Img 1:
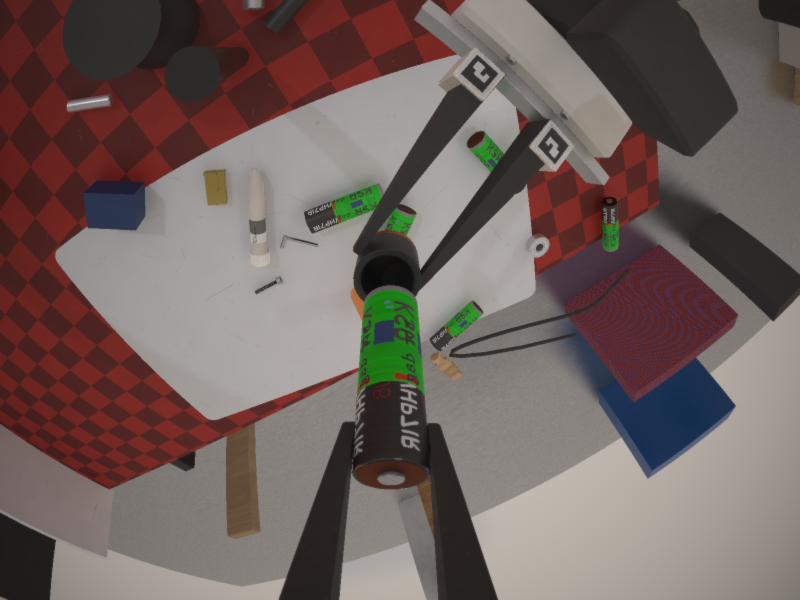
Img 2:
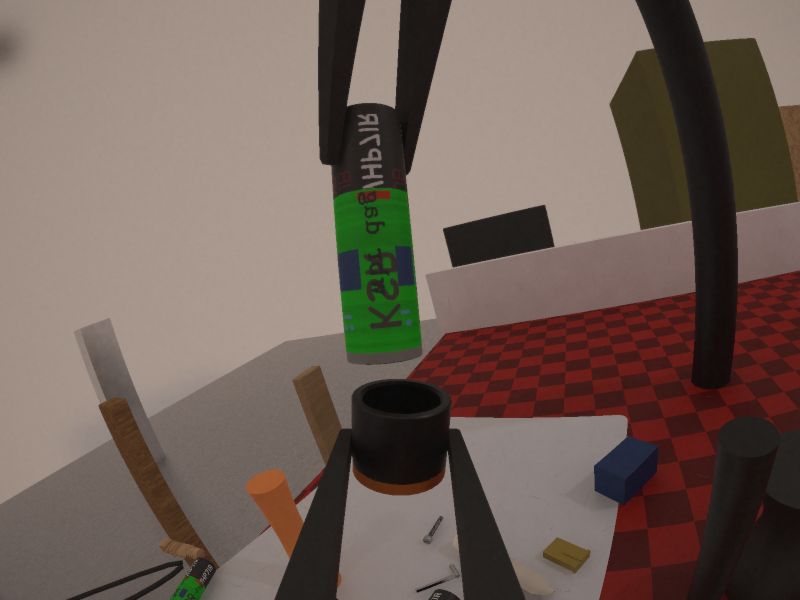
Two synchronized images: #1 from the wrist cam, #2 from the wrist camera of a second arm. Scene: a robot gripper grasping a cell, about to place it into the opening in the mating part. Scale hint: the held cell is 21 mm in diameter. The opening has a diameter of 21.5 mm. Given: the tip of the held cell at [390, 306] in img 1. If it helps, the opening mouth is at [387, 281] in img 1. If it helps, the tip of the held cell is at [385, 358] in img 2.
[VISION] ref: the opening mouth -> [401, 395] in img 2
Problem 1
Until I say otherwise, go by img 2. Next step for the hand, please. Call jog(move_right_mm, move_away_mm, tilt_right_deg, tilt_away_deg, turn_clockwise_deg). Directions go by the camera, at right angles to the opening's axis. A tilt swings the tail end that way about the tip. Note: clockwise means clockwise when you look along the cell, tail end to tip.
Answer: jog(4.9, -3.8, 7, -9, 0)
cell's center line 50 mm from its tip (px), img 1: [390, 415]
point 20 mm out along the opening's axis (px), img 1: [386, 305]
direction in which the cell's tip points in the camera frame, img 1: [-0.02, -0.64, 0.77]
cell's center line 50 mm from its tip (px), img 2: [369, 180]
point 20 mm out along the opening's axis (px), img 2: [404, 324]
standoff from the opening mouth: 9.5 mm
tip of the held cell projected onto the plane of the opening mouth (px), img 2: [384, 389]
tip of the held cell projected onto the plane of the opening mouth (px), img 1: [390, 294]

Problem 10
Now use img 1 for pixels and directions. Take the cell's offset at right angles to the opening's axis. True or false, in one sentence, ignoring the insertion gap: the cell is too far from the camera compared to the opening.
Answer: True, it is too far from the camera.

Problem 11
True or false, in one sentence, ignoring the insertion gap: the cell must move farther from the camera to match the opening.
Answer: False, it must not move farther from the camera.
